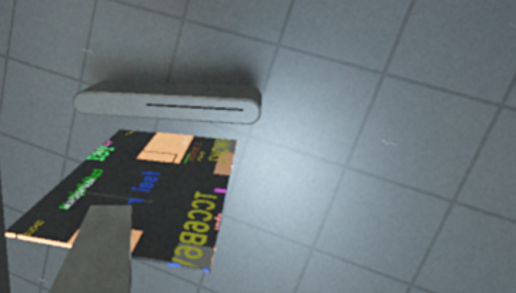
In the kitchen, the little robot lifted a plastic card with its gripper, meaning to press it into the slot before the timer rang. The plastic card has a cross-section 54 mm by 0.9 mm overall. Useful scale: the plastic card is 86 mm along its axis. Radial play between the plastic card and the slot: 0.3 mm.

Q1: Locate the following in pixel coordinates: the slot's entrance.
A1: (193, 107)

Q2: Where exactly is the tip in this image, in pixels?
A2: (176, 135)

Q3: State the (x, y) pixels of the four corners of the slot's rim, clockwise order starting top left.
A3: (147, 103), (241, 108), (241, 111), (147, 105)

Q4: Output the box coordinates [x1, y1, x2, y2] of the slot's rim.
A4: [147, 103, 241, 111]

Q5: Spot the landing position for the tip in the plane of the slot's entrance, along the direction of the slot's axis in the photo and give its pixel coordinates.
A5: (193, 109)

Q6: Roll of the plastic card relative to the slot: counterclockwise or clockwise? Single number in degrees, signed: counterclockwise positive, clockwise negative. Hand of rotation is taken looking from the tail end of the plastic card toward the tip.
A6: -1

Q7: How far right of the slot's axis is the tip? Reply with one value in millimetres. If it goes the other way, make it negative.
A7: 0

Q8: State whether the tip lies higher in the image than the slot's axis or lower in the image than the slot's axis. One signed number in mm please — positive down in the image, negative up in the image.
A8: 1

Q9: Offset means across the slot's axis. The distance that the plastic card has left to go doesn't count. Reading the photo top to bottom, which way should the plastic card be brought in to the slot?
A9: Toward the top
